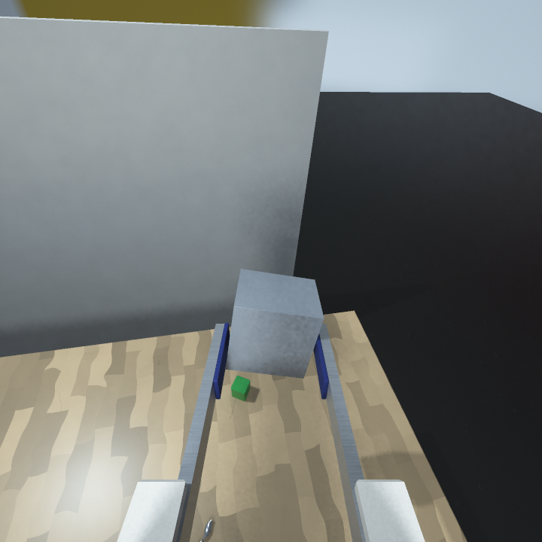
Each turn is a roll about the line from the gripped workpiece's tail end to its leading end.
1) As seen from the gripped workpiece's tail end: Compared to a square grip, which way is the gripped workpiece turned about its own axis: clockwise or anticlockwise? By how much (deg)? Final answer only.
Clockwise, 9.7 deg
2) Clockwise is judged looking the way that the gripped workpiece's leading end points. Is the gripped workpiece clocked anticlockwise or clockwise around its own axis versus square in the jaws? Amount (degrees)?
Clockwise, 9.7 deg
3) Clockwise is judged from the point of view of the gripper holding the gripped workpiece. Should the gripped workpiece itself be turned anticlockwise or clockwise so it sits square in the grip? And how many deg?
Anticlockwise, 9.7 deg
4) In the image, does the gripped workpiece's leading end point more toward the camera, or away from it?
Away
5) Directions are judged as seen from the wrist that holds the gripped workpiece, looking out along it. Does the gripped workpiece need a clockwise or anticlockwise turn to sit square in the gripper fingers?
Anticlockwise
